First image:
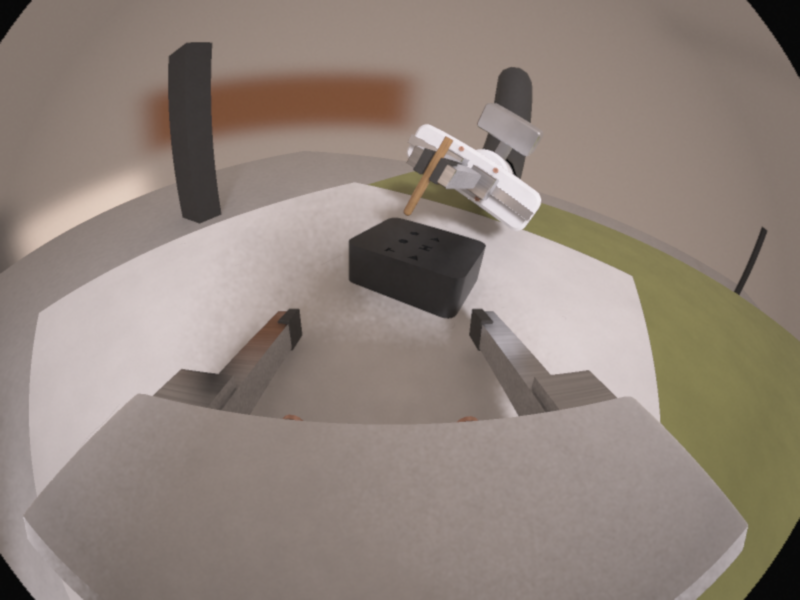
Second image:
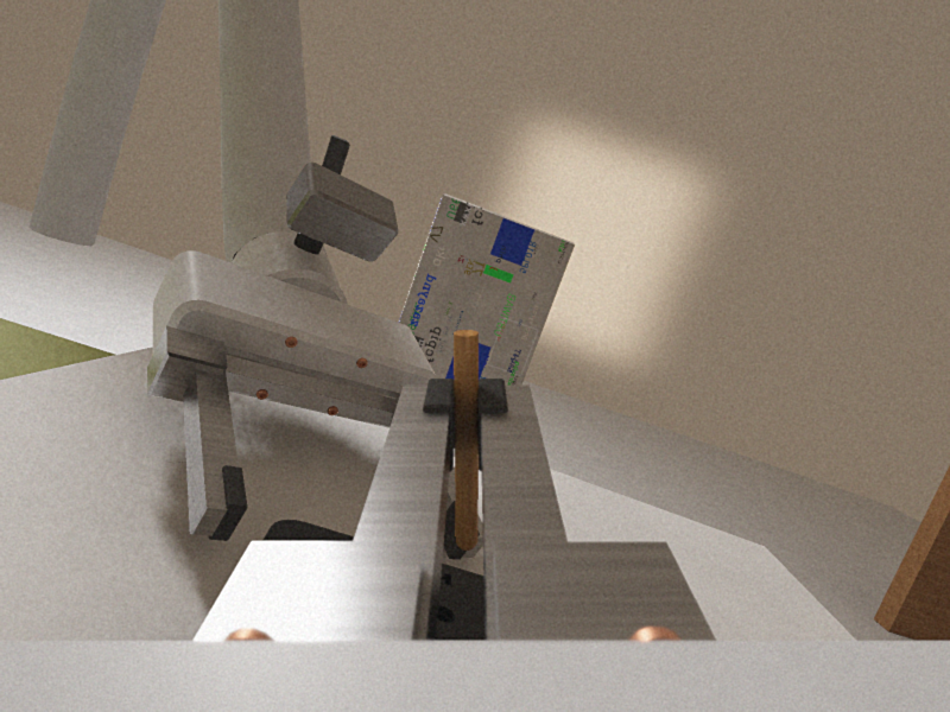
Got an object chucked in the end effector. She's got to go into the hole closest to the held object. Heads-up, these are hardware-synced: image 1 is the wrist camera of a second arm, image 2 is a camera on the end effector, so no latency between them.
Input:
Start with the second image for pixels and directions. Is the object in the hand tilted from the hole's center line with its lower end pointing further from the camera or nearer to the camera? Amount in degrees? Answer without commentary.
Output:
13 degrees further
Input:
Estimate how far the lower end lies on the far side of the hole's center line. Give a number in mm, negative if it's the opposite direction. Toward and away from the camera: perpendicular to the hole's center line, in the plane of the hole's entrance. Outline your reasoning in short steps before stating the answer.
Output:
The second image: lower end at (467, 548), hole at (442, 613)
The first image: lower end at (405, 215), hole at (403, 241)
Let g be the gap along the axis, d the offset away from the second image's camera, and s the offset to the right in the second image
s ≈ -0.2 mm
In the second image it looks 15.4 mm out along the axis: 0.86 g + 0.51 d = 15.4
In the first image it looks 16.1 mm out along the axis: 0.92 g - 0.32 d + 0.25 s = 16.1
Solving: g = 17.7 mm, d = 0.4 mm
=> 0.4
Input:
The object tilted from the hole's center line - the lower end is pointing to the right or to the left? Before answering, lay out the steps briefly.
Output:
Lower end at (467, 548)
50 mm back along its center line: (466, 348)
If it were straight, that would be at (541, 354)
The difference has a component of 69.7 px to the left
At about 4.51 px/mm, that's 69.7 / 4.51 = 15.5 mm
Its upper end leans asin(15.5 / 50) = 18° that way, so its lower end points to the right
=> Right
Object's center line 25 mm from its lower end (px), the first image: (425, 180)
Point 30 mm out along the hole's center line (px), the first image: (407, 195)
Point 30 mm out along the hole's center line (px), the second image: (485, 503)
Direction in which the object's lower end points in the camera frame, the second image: [0.00, 0.95, 0.30]
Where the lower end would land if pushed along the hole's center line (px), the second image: (442, 612)
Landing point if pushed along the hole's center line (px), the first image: (403, 241)
